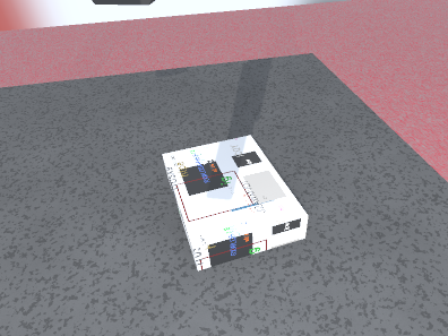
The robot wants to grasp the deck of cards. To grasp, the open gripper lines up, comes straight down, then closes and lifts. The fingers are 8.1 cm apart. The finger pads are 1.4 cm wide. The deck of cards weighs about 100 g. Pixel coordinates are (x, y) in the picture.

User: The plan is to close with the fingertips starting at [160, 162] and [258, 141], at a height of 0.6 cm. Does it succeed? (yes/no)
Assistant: no
